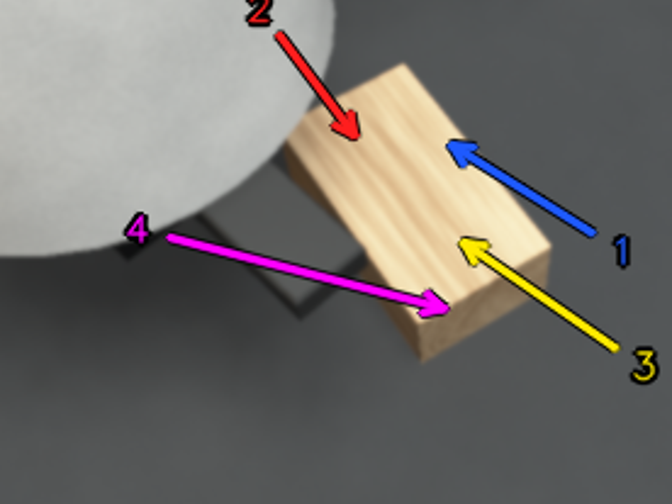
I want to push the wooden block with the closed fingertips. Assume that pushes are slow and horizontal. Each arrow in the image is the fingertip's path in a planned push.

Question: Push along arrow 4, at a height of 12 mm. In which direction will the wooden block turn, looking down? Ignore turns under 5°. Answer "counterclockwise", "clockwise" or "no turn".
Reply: counterclockwise

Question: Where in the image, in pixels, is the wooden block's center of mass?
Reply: (412, 208)

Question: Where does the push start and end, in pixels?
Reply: From (170, 237) to (443, 308)
